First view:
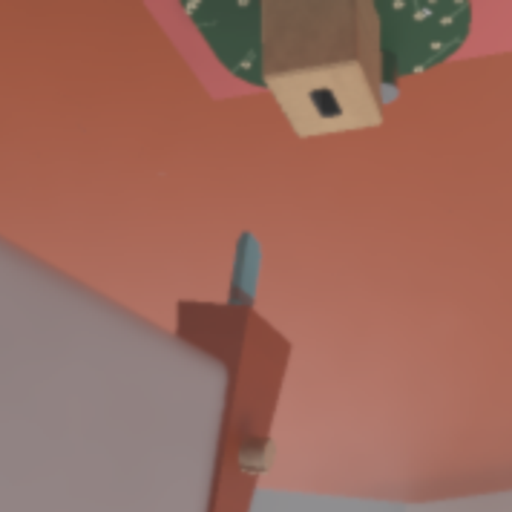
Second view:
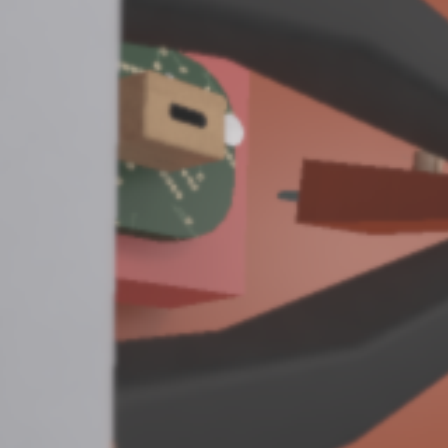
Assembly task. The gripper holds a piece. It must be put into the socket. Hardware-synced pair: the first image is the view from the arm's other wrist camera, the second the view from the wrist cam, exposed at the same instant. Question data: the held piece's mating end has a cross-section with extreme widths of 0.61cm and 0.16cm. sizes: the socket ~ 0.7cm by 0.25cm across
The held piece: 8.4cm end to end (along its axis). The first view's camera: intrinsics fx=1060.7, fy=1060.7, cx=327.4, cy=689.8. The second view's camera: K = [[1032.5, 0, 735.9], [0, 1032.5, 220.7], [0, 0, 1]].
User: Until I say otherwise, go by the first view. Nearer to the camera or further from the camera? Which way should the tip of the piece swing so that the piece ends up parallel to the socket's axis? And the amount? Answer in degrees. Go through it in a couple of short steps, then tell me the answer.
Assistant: If it were straight, the piece would be seen about 70° from end-on
It's seen about 72° from end-on
Its rear end leans 72 - 70 = 2° further from the camera, so its tip points nearer to the camera
Answer: 2° further
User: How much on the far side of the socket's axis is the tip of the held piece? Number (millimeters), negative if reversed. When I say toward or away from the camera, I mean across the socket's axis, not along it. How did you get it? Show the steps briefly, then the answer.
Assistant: The first view: tip at (251, 237), socket at (325, 103)
The second view: tip at (287, 197), socket at (188, 115)
Let g be the gap along the axis, d the offset away from the first view's camera, and s the offset to the right in the first view
s ≈ -10.7 mm
In the first view it looks 16.2 mm out along the axis: 0.9 g + 0.44 d + 0.02 s = 16.2
In the second view it looks 17.7 mm across the axis (down is positive): 0.68 d - 0.73 s = 17.7
Solving: g = 11.1 mm, d = 14.5 mm
Answer: 14.5
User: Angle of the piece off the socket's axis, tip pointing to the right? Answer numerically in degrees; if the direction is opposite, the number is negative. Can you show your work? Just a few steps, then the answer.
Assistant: Tip at (251, 237)
30 mm back along its center line: (218, 449)
If it were straight, that would be at (259, 451)
The difference has a component of 41.7 px to the left
At about 6.97 px/mm, that's 41.7 / 6.97 = 6.0 mm
Its rear end leans asin(6.0 / 30) = 12° that way, so its tip points to the right
Answer: 12
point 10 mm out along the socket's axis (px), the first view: (328, 183)
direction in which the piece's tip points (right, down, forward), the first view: [0.16, -0.98, -0.07]
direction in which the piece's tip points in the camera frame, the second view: [-0.91, -0.03, 0.40]
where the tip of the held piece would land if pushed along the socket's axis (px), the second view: (238, 208)
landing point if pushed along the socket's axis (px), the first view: (248, 156)
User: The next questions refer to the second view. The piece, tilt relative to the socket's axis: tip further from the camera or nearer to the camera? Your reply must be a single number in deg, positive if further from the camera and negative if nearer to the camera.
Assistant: 6
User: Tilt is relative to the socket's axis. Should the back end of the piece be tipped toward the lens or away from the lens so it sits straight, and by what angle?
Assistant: Away from the lens, 6°
